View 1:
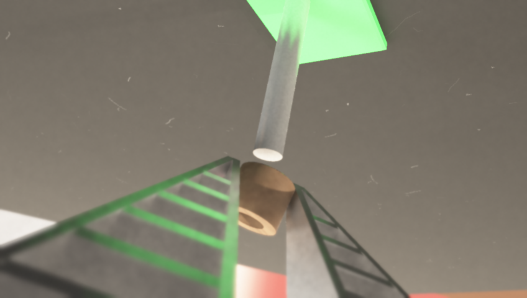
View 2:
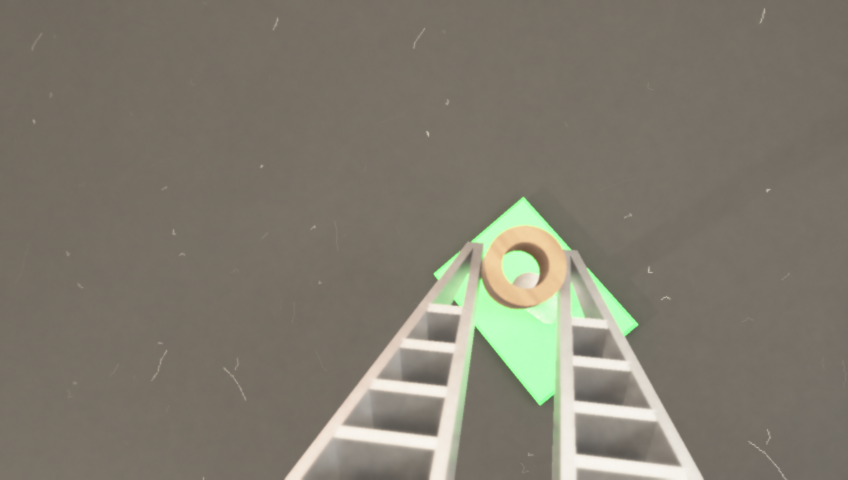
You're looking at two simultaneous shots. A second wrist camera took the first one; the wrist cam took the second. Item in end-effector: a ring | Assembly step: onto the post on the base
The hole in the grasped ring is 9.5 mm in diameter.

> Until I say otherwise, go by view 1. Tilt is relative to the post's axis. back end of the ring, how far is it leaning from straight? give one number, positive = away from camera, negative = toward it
-3°
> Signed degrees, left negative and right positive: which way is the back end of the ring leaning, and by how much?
-14°
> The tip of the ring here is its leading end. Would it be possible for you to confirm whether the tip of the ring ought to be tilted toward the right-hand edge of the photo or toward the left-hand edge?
It ought to be tilted toward the left-hand edge.
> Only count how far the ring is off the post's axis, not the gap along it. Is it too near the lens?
No
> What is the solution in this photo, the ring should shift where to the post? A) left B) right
A
